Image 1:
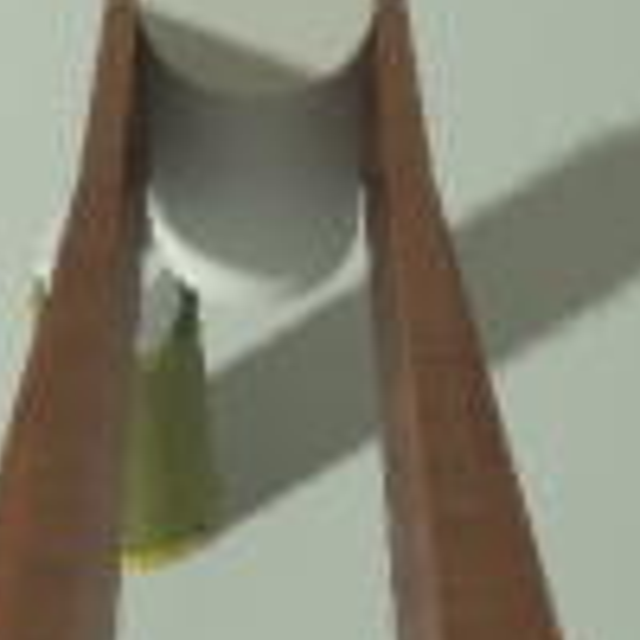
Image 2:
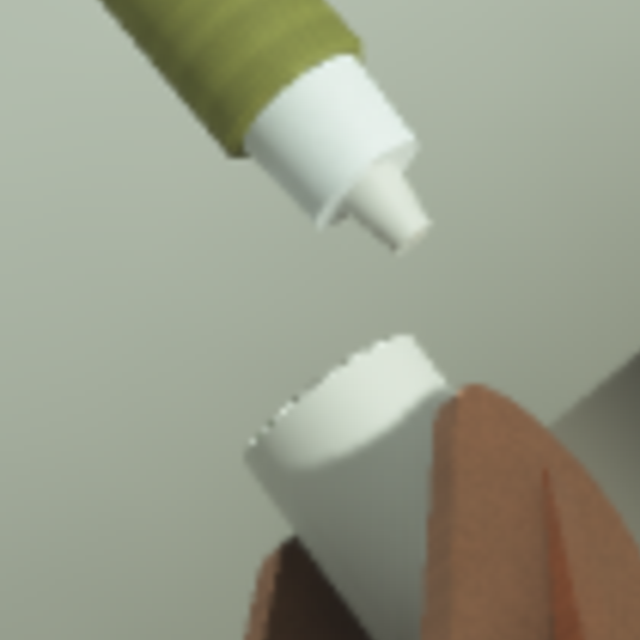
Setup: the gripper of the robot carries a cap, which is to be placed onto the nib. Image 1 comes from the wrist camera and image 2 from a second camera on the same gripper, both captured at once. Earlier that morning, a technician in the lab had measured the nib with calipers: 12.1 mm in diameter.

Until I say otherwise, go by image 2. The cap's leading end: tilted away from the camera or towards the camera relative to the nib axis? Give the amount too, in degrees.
0°

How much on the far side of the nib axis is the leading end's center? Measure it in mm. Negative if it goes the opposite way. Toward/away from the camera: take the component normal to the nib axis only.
0.8

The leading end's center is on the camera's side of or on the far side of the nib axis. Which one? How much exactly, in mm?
Far side, 0.8 mm

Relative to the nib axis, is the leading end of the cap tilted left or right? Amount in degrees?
Right, 2°
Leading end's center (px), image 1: (255, 211)
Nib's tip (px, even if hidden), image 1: (99, 209)
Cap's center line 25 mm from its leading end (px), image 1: (255, 41)
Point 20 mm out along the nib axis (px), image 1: (78, 76)
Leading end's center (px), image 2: (326, 397)
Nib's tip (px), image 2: (413, 239)
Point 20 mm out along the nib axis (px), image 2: (571, 426)
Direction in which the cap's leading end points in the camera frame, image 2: [-0.61, -0.75, 0.26]
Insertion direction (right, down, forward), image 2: [-0.64, -0.73, 0.25]
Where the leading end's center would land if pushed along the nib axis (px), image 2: (286, 348)
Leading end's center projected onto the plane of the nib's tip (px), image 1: (258, 244)

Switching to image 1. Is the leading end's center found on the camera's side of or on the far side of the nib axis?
Camera's side

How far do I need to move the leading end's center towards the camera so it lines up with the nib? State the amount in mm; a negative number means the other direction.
-5.1
